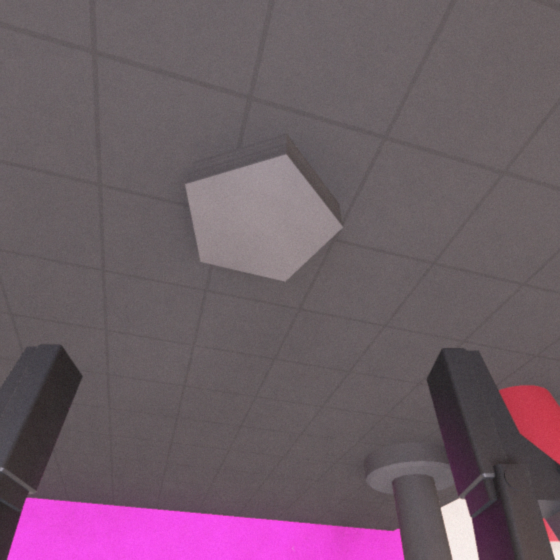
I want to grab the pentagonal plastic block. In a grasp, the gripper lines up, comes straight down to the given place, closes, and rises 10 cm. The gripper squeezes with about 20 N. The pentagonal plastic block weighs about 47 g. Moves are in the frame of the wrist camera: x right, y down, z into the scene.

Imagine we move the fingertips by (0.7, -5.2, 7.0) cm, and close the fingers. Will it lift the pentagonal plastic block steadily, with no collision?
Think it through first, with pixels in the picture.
Open fingertips: (168, 215) and (390, 216)
Their height above the table: 0.6 cm
Way in: clear.
The fingers overlap it by 1.1 cm from their tips.
Width at the pads: 6.4 cm
Once gripped, the pads press on it head-on.
Weight: about 47 g
Center of mass: (261, 214), 0.4 cm horizontally from the middle of where it's gripped
The pads can hold that.
Answer: Yes.
